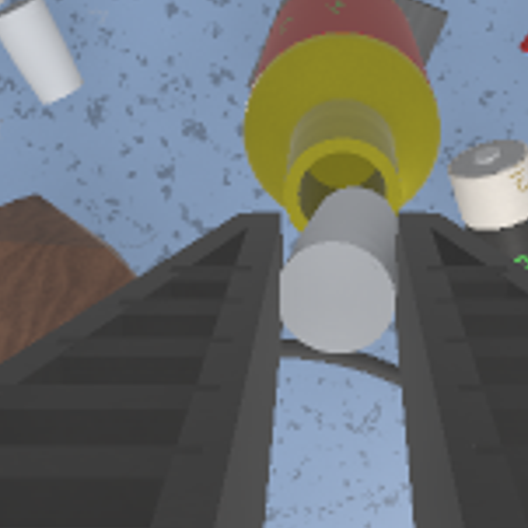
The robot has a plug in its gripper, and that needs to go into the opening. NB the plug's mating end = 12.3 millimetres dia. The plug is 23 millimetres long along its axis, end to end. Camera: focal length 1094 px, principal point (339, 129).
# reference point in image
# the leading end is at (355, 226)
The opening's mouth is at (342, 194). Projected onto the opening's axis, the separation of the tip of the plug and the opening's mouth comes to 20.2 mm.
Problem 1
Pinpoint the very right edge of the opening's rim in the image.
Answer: (387, 193)

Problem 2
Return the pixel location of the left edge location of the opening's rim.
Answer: (298, 196)

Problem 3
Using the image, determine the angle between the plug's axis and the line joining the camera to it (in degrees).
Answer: 21

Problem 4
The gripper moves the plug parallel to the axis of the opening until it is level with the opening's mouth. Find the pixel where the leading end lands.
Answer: (353, 178)

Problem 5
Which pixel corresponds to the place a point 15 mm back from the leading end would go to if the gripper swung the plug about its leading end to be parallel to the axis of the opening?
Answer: (357, 272)

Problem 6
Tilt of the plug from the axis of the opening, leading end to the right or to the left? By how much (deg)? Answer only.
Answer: 7° right

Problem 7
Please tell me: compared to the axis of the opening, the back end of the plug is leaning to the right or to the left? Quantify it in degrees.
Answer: 7° left

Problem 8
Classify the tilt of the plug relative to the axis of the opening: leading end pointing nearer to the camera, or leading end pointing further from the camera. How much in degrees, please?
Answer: 1° further

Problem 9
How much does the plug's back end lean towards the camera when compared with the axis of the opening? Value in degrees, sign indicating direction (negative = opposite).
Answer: 1

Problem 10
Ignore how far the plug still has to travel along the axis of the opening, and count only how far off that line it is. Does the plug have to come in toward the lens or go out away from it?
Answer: out
